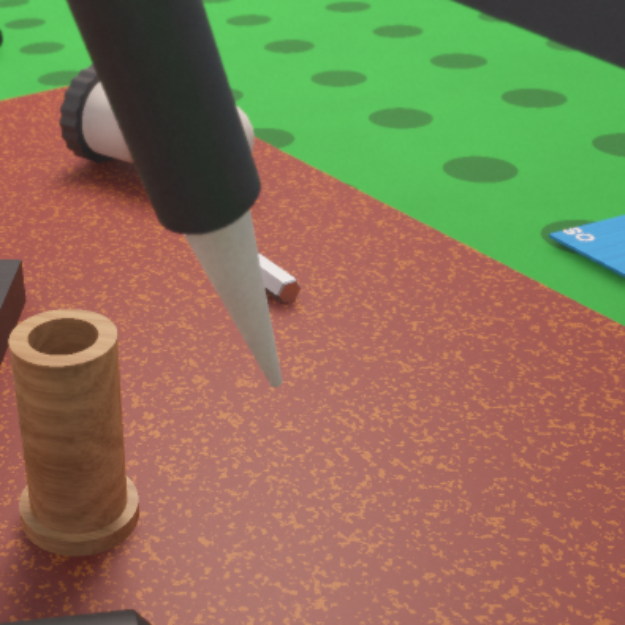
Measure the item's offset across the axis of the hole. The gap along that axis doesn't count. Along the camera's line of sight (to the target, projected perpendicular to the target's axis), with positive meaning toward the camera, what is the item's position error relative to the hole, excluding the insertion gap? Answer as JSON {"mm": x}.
{"mm": 16}
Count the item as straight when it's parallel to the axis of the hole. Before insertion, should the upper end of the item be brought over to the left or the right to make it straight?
right
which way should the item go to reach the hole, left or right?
left
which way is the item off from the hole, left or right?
right
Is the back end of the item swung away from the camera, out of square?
No
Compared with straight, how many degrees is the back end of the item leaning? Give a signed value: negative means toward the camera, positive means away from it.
-12°
